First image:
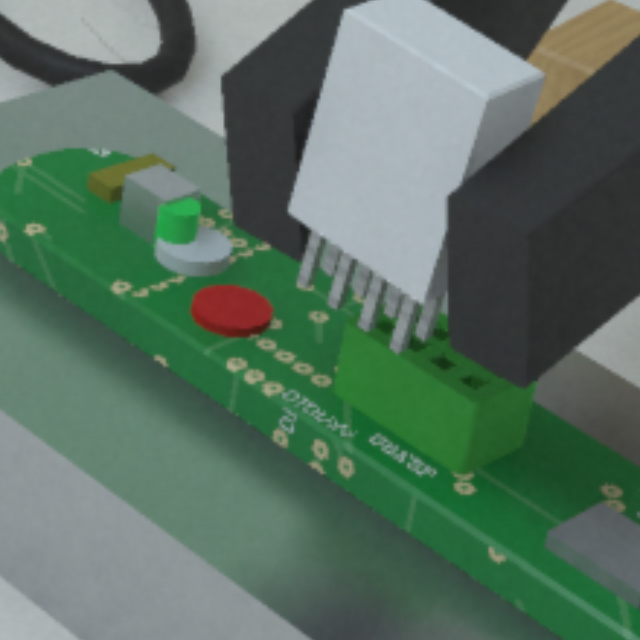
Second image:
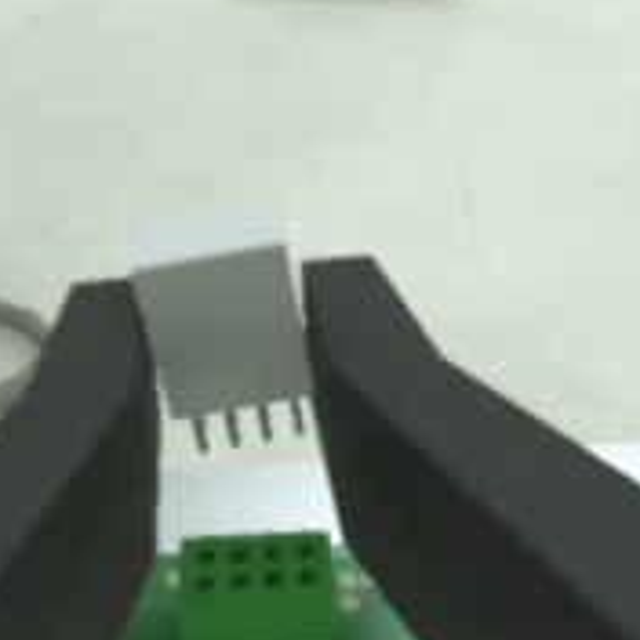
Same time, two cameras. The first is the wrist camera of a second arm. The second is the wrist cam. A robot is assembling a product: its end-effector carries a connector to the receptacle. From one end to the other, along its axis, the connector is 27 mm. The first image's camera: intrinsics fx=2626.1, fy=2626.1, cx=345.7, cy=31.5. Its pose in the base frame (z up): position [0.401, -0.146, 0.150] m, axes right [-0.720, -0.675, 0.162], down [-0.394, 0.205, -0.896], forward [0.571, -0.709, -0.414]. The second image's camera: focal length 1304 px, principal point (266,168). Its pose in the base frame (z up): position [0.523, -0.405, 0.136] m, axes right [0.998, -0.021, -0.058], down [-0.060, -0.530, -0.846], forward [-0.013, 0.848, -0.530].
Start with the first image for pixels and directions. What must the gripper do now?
Tilt the connector's rear end 5° left and 3° away from the camera, pivoting on its bottom. Roll it 4° clockwise, as seen from its rear end. Shift the connector 7.3 mm right and 9.7 mm away from the camera. Then guide it straight in.
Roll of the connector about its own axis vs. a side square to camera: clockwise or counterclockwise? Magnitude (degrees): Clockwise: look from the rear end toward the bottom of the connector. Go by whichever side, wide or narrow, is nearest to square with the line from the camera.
clockwise, 30°
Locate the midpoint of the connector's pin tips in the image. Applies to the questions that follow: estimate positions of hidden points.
(363,309)
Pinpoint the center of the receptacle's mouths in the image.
(442,346)
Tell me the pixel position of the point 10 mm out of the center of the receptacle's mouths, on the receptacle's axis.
(462,250)
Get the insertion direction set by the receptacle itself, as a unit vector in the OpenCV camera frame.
[-0.16, 0.90, 0.41]
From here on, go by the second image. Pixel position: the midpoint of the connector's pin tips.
(250,429)
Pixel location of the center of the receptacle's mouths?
(255,566)
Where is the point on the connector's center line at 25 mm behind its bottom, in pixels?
(209,247)
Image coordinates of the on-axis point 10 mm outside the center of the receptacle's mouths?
(249,498)
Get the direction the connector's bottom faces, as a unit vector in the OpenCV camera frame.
[0.16, 0.83, 0.54]
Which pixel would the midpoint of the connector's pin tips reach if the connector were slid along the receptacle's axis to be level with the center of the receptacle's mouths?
(255,480)
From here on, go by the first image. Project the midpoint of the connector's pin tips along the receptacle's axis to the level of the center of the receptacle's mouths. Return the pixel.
(348,386)
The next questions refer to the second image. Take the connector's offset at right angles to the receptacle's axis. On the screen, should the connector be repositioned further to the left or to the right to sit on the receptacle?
It should be repositioned further to the left.
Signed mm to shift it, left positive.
0.8 mm
